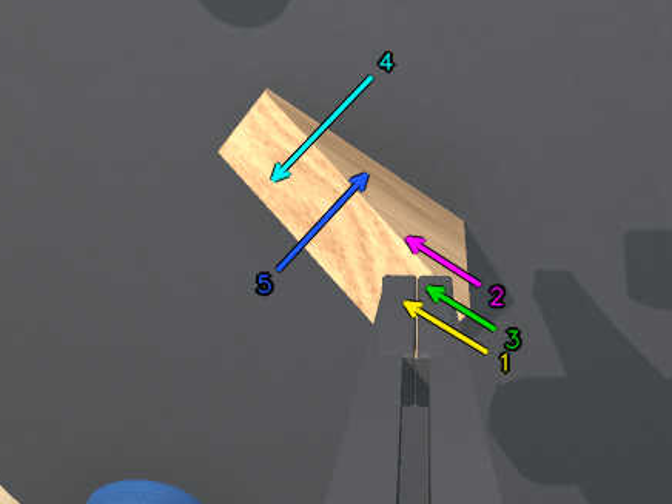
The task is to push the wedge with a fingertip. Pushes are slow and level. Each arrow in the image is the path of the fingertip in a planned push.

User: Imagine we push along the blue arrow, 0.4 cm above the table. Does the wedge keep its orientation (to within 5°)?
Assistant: No
